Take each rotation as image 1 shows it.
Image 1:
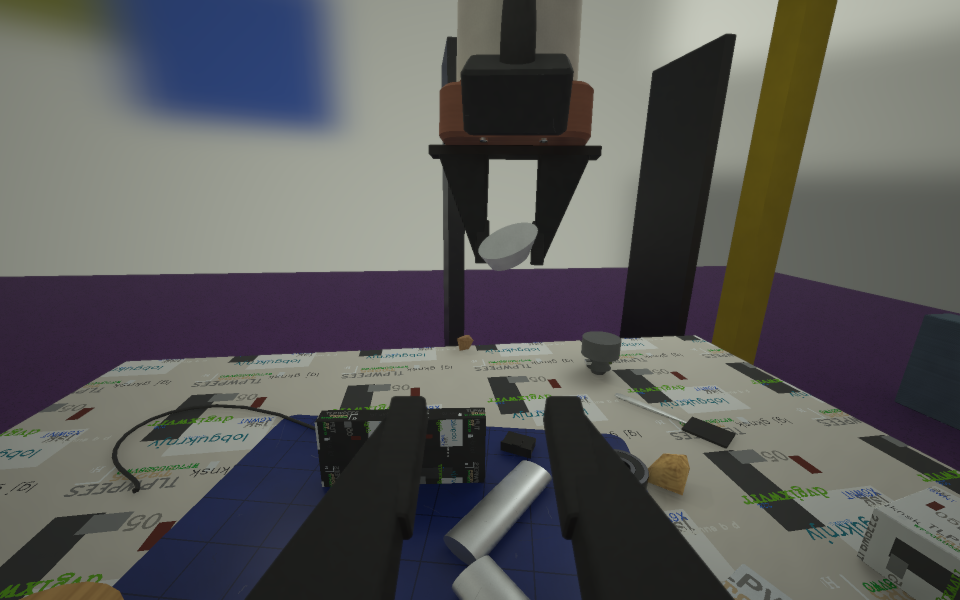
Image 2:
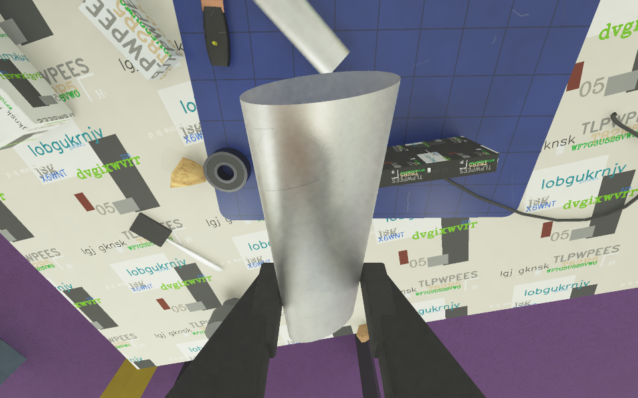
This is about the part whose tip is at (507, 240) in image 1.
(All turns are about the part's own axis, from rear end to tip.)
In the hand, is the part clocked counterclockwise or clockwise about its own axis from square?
counterclockwise
